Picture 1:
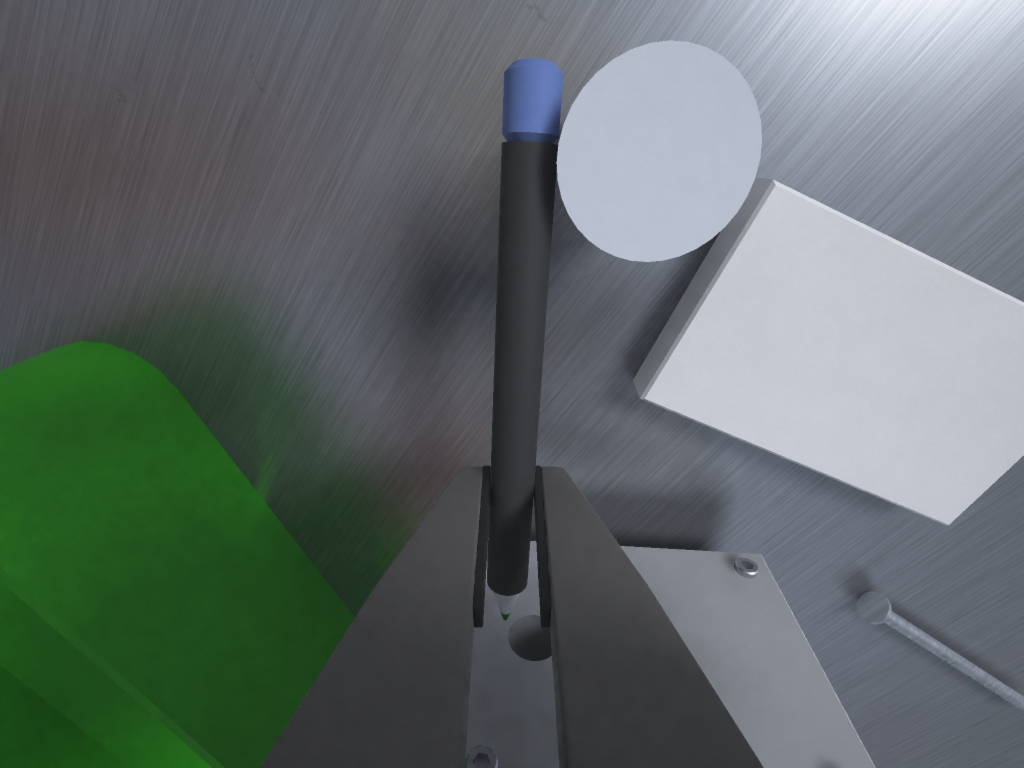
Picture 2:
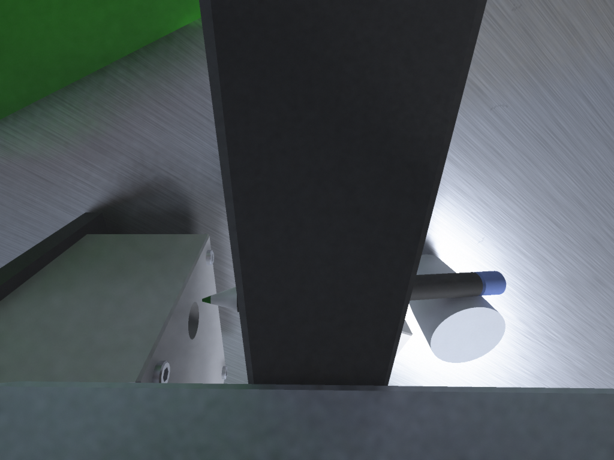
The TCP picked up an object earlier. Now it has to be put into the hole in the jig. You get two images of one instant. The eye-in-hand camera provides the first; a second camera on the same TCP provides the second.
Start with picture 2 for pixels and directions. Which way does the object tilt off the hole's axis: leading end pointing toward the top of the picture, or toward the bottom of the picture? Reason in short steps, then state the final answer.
Leading end at [202, 300]
50 mm back along its center line: [383, 289]
If it were straight, that would be at [389, 296]
The difference has a component of 7.8 px toward the top of the picture
At about 3.65 px/mm, that's 7.8 / 3.65 = 2.1 mm
Its back end leans asin(2.1 / 50) = 2° that way, so its leading end points toward the bottom of the picture
Final answer: down
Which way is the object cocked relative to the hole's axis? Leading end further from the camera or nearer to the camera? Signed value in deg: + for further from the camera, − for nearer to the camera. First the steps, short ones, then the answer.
If it were straight, the object would be seen about 76° from end-on
It's seen about 80° from end-on
Its back end leans 80 - 76 = 4° further from the camera, so its leading end points nearer to the camera
Final answer: -4
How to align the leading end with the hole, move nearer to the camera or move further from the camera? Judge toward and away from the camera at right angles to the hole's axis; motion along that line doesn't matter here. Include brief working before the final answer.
Picture 2: leading end at [202, 300], hole at [193, 320]
Picture 1: leading end at [505, 619], hole at [533, 637]
Let g be the gap along the axis, d the offset away from picture 2's camera, and s the offset downward in picture 2
s ≈ -5.0 mm
In picture 2 it looks 1.6 mm out along the axis: 0.96 g + 0.27 d + 0.01 s = 1.6
In picture 1 it looks -5.4 mm across the axis (right is positive): 0.63 d + 0.77 s = -5.4
Solving: g = 2.4 mm, d = -2.5 mm
Final answer: further
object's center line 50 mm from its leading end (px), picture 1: [518, 361]
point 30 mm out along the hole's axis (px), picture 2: [307, 317]
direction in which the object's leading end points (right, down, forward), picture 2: [-0.99, 0.02, -0.17]
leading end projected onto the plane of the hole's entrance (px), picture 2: [192, 300]
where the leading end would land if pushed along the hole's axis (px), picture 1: [505, 628]
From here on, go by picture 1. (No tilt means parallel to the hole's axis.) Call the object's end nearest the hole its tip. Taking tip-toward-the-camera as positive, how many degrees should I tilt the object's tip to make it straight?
-5 degrees
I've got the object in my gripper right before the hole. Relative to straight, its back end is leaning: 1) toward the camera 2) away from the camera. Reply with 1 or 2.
2
